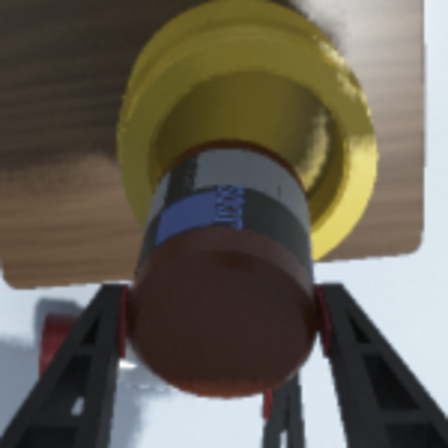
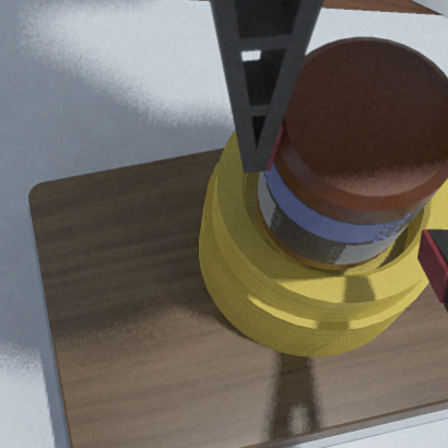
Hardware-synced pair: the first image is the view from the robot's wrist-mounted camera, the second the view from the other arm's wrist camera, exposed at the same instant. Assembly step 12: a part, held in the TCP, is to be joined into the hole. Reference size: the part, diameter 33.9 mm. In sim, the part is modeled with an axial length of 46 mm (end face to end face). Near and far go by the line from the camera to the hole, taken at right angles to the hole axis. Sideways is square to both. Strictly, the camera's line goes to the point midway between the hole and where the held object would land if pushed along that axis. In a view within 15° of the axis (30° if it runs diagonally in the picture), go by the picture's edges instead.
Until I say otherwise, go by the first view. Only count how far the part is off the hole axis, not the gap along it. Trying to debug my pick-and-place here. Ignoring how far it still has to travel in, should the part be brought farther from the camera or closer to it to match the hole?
Closer

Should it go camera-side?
Yes.

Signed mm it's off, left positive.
5.5 mm

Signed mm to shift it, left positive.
-5.5 mm

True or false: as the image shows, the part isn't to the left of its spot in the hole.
False

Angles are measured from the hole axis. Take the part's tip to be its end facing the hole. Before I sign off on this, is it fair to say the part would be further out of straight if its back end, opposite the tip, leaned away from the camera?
Yes

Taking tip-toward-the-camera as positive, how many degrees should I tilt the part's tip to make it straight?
-5.5 degrees

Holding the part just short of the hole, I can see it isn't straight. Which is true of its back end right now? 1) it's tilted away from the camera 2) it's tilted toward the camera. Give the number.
1

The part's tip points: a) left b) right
b

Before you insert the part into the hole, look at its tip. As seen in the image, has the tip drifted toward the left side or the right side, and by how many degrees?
The right side, 5.3 degrees

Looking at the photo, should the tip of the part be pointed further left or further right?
It should be pointed further left.
